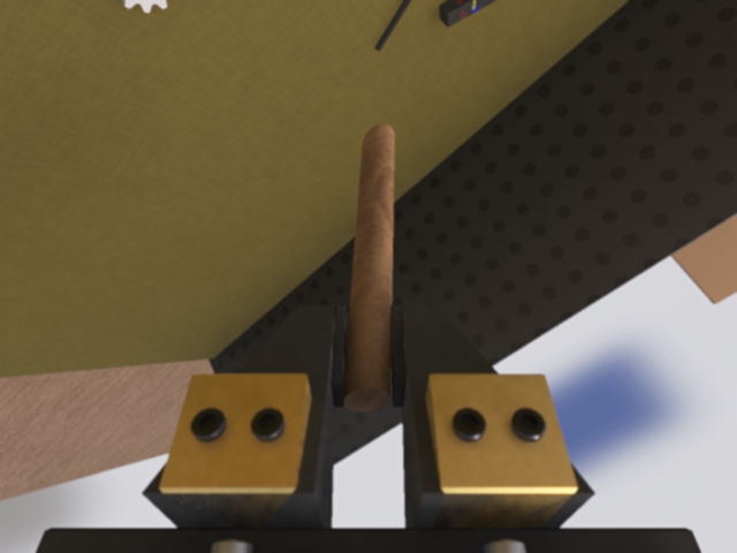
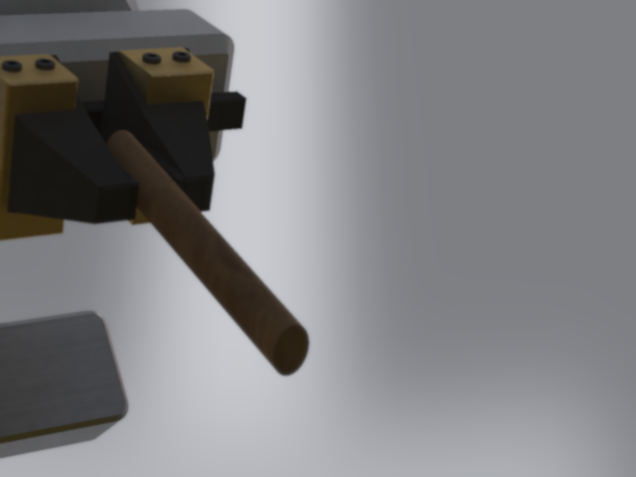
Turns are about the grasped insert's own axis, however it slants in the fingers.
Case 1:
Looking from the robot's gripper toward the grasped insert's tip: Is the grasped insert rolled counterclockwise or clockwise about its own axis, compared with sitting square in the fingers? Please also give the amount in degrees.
clockwise, 17 deg
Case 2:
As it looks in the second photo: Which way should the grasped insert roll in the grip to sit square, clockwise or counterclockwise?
clockwise
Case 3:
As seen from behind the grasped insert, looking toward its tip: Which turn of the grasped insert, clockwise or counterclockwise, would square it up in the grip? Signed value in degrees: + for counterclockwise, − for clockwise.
17
